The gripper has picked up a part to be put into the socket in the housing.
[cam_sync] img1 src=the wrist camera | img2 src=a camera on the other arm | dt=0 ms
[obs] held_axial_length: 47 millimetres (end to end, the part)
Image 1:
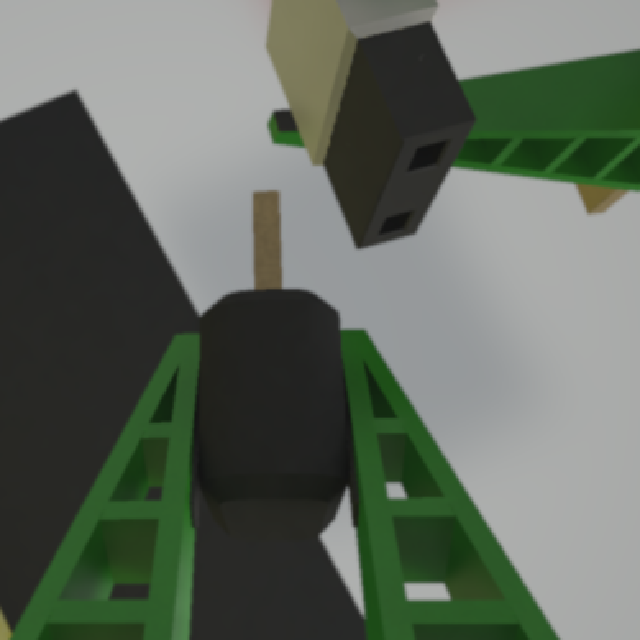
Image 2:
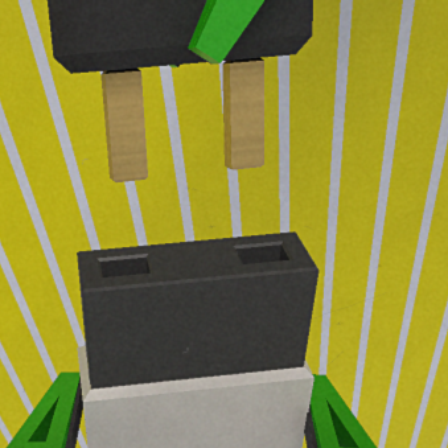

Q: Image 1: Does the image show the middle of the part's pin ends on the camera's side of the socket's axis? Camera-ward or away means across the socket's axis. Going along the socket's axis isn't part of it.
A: yes

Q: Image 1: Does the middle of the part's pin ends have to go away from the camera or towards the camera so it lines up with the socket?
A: away

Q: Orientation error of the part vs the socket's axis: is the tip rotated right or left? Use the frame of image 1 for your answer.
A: right

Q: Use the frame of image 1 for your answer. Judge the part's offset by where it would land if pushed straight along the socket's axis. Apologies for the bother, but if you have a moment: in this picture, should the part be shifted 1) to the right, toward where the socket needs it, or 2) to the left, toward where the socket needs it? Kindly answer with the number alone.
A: 1

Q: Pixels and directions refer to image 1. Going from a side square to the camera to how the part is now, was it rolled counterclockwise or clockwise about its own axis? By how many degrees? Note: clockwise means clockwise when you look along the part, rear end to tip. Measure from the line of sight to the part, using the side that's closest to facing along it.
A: 0 deg

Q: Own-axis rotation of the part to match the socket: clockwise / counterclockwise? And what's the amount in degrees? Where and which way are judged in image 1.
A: 6 deg clockwise

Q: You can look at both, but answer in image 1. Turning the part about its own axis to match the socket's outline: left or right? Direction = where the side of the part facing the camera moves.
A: right

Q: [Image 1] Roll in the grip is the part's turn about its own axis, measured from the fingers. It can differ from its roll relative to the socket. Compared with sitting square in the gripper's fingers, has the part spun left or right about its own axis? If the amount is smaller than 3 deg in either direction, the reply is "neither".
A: neither

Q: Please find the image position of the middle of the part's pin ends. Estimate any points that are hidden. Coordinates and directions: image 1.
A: [266, 233]

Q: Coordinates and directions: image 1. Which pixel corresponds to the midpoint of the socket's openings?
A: [410, 193]

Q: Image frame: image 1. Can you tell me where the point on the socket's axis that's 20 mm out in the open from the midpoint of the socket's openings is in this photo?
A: [455, 297]

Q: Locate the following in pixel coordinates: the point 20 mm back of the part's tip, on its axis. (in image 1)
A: [269, 348]

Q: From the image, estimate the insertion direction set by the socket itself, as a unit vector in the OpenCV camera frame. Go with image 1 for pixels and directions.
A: [-0.28, -0.91, 0.30]

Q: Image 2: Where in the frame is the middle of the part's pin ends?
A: [187, 173]

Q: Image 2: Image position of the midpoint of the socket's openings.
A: [194, 258]

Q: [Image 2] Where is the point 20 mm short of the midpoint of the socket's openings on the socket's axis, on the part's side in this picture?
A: [197, 132]

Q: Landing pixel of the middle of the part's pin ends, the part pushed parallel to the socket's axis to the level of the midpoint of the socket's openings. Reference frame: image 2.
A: [187, 184]

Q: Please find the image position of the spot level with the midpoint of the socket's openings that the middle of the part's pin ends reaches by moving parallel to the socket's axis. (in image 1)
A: [263, 222]

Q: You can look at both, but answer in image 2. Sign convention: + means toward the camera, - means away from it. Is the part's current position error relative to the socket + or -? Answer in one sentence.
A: The error is -.

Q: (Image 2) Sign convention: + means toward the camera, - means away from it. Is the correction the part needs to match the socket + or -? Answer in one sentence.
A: The correction is +.

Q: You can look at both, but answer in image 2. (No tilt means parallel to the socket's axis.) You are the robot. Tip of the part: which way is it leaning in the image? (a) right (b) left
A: a
